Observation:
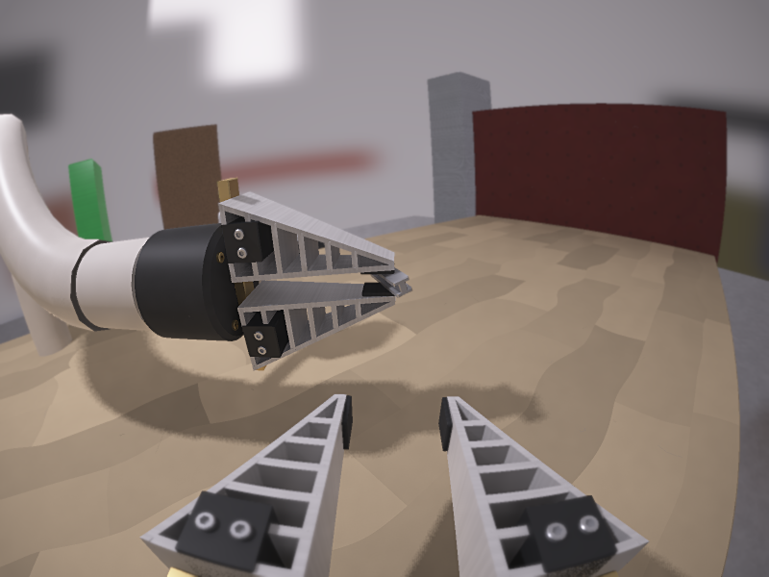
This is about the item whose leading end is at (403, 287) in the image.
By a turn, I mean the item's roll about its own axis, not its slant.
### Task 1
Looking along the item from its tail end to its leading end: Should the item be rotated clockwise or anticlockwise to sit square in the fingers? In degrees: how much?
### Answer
15° anticlockwise

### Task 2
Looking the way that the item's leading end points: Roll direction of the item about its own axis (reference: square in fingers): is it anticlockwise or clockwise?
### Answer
Clockwise

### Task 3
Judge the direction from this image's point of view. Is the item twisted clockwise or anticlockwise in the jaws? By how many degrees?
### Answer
15° anticlockwise

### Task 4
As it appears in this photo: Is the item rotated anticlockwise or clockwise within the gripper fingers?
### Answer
Anticlockwise
